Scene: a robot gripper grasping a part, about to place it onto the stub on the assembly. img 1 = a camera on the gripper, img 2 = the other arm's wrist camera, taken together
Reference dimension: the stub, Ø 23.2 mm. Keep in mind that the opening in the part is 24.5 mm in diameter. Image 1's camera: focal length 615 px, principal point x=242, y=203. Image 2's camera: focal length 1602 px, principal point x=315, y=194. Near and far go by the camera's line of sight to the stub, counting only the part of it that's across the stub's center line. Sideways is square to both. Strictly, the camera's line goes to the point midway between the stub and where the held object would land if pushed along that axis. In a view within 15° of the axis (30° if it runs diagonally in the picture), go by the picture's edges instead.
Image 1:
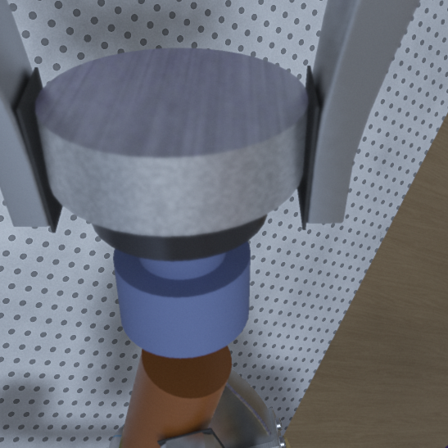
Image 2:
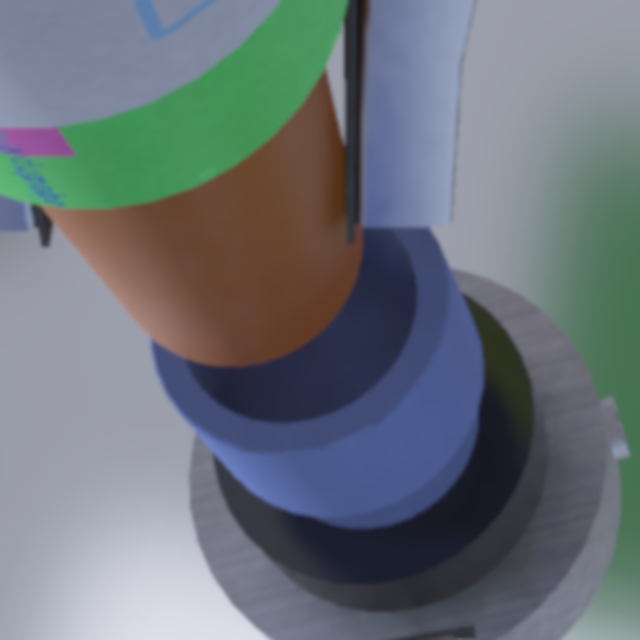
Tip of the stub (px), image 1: x=187, y=357
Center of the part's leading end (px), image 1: x=185, y=310
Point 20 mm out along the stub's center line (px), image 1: x=203, y=307
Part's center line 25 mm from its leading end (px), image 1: x=181, y=226
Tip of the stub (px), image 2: x=236, y=242
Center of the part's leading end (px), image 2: x=296, y=306
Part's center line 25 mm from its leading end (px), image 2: x=358, y=403
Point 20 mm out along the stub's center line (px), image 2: x=263, y=299
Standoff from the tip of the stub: 14 mm
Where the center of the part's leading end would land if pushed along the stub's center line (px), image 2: x=279, y=268
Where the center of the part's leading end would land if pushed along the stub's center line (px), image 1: x=175, y=343

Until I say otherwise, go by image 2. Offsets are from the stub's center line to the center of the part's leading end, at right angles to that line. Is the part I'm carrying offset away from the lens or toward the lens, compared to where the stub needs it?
It's offset toward the lens.

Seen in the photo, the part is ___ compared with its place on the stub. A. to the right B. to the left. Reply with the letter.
A

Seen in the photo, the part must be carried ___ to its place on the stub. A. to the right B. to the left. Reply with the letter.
B

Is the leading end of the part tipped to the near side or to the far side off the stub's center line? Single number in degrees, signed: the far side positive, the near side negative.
15

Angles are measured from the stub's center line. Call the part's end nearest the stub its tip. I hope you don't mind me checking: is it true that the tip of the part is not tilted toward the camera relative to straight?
Yes

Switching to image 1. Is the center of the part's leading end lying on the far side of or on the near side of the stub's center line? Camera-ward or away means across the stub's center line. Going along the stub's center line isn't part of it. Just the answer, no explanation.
Far side
